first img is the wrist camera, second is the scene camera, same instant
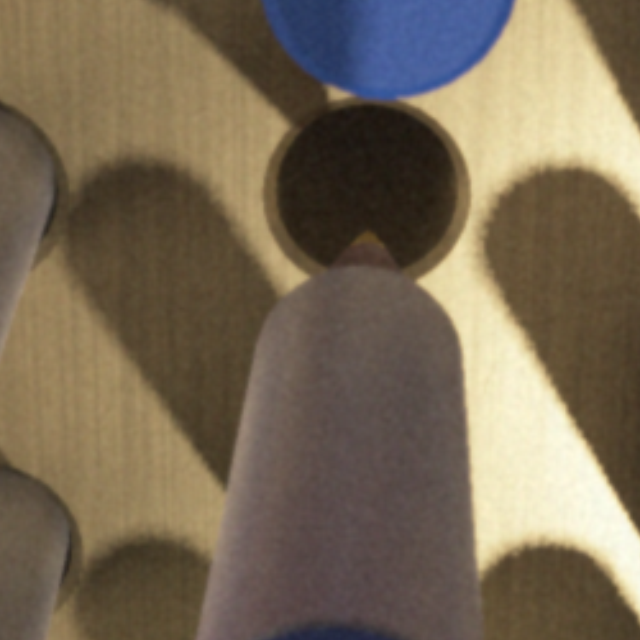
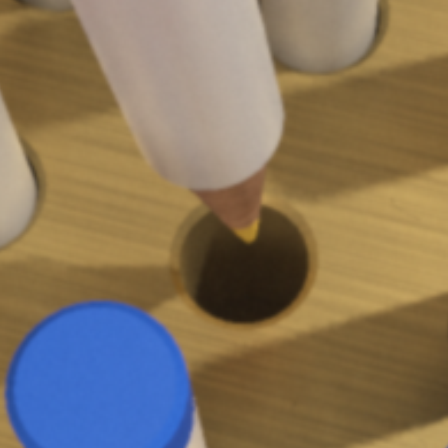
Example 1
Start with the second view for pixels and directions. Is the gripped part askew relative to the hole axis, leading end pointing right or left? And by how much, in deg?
5° right
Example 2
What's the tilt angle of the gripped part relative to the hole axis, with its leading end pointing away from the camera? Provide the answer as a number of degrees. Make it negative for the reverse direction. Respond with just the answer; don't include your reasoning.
0
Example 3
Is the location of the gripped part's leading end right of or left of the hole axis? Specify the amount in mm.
1.0 mm right
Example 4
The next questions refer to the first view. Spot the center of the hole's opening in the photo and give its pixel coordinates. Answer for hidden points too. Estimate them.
(367,195)
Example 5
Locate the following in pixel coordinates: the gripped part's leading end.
(368,240)
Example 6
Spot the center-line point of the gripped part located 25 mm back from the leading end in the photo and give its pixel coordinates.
(362,320)
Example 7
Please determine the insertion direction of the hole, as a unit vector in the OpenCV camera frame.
[0.00, -0.37, 0.93]
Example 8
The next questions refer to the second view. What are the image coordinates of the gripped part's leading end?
(249,236)
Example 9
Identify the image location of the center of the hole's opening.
(243,259)
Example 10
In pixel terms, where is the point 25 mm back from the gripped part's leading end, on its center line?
(223,162)
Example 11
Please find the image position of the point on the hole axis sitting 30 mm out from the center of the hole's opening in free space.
(234,173)
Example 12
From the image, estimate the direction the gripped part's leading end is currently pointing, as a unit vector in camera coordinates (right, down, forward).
[0.13, 0.34, 0.93]
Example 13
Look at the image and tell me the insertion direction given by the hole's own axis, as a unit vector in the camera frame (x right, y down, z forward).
[0.04, 0.35, 0.94]
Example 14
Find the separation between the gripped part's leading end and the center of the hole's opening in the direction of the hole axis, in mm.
9.7
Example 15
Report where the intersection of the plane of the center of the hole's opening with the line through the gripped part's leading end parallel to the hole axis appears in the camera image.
(251,261)
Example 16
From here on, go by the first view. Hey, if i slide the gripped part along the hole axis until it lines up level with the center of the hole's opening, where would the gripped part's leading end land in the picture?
(366,206)
